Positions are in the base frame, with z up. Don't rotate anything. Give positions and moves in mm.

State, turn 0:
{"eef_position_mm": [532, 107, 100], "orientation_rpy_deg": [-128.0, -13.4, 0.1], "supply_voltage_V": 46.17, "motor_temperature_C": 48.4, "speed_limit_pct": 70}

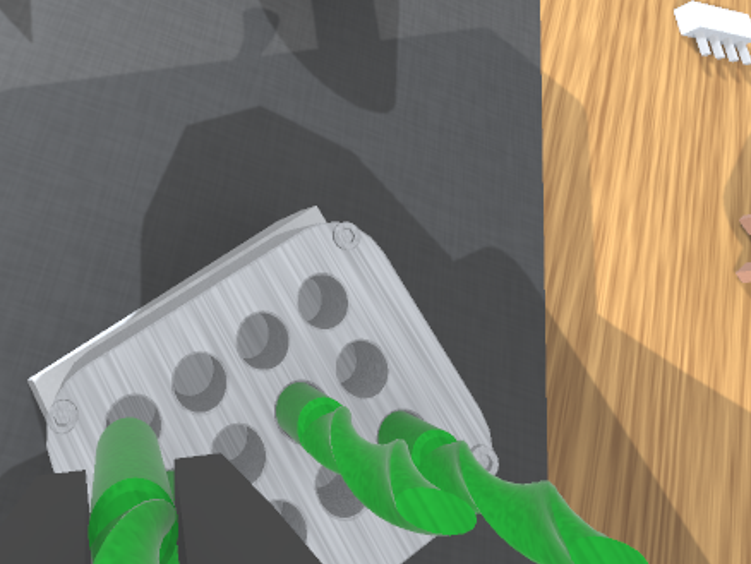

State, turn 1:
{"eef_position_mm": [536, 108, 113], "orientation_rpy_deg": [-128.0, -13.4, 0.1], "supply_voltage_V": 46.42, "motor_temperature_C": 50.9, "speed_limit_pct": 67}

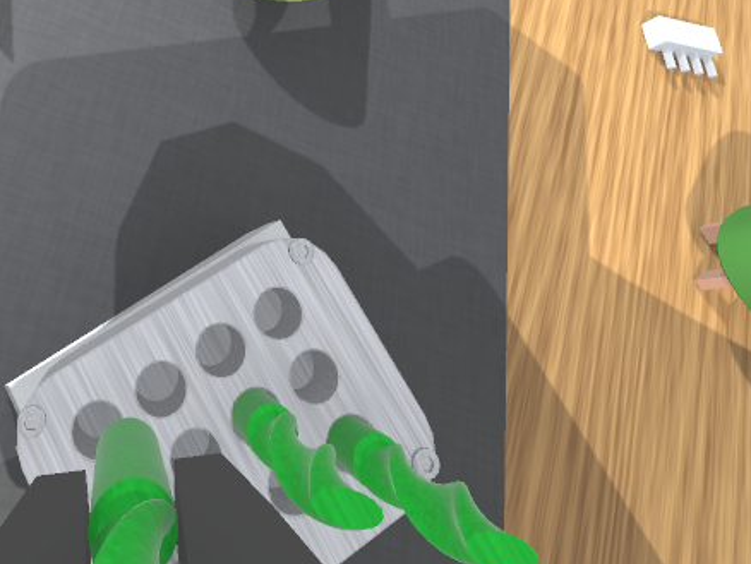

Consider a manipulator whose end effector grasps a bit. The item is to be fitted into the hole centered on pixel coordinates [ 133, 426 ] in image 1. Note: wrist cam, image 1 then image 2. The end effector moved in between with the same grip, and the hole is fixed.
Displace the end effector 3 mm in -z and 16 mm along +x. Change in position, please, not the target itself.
[16, 0, -3]
